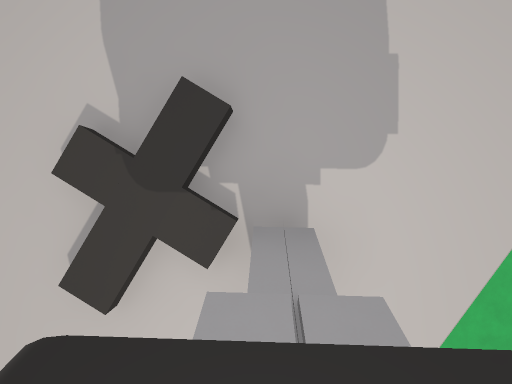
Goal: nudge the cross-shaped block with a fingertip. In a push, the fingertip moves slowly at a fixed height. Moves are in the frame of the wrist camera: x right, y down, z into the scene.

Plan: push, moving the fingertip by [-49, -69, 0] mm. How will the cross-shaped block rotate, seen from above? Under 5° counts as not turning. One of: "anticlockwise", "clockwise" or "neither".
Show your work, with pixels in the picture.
The push goes from [282, 248] to [175, 96].
In the picture, it goes mostly up.
The center of mass is at [147, 196].
The push's line passes right of the center of mass.
Pushing up, right of the center of mass, turns it counterclockwise.
Answer: anticlockwise
